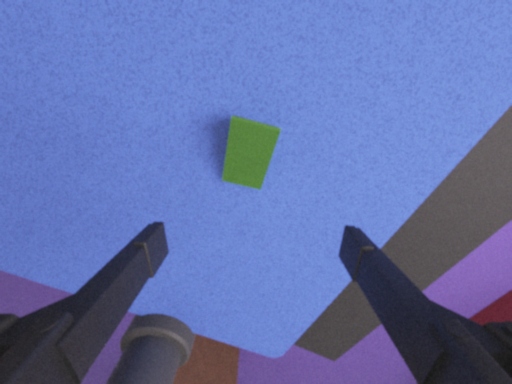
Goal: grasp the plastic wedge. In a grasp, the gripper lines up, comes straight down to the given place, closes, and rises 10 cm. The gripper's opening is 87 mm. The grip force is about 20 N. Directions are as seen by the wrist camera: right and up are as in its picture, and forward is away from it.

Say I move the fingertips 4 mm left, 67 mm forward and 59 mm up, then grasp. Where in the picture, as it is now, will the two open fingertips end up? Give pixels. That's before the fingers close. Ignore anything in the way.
[198, 148] and [301, 151]

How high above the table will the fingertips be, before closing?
10 mm

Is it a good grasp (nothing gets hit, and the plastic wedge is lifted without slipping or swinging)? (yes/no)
yes
